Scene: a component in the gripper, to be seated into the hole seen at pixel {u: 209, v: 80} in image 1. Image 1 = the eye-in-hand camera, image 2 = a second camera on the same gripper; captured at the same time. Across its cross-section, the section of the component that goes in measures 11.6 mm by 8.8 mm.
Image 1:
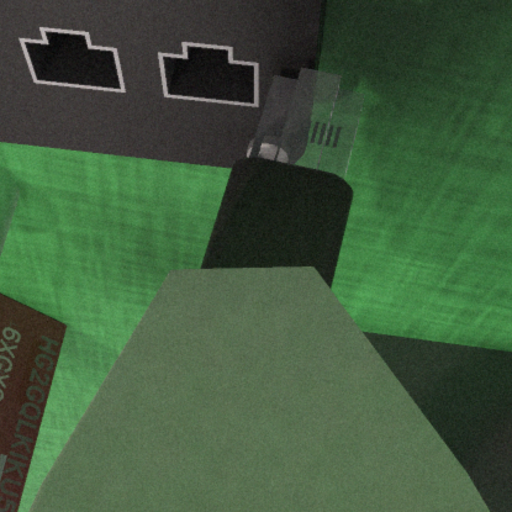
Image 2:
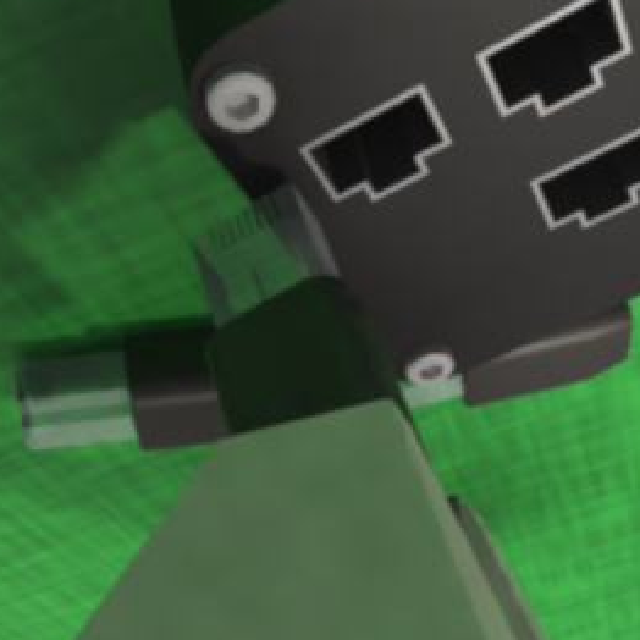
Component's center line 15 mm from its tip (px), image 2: [291, 337]
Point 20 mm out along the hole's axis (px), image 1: [182, 205]
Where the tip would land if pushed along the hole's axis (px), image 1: [318, 88]
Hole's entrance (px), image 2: [376, 145]
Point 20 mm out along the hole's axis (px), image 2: [421, 300]
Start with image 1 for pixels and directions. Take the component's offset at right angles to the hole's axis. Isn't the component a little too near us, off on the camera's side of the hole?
Yes
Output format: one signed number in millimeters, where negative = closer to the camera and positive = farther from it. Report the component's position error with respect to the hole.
-2
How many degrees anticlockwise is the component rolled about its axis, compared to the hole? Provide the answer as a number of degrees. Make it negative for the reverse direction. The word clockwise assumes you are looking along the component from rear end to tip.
-2
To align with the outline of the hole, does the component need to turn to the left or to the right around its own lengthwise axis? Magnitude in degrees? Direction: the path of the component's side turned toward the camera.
2 degrees left
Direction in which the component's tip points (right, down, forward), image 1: [0.25, -0.89, 0.38]
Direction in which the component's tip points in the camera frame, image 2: [-0.28, -0.82, 0.50]
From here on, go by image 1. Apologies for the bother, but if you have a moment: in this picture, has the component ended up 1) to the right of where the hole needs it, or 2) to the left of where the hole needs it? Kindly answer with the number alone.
1
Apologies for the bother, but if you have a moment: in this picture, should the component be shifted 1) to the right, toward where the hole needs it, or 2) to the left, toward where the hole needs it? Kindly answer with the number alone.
2
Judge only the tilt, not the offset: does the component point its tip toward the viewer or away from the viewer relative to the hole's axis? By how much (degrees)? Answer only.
1 degree toward
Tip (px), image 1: [317, 101]
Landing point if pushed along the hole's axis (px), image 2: [251, 215]
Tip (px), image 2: [254, 230]
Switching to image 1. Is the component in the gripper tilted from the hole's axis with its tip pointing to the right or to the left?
Right
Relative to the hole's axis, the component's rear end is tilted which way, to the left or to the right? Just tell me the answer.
Left
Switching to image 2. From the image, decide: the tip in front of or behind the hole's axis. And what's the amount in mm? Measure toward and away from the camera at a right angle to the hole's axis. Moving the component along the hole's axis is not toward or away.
5 mm behind
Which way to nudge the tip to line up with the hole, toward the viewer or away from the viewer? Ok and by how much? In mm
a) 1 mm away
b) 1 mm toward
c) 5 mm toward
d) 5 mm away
c
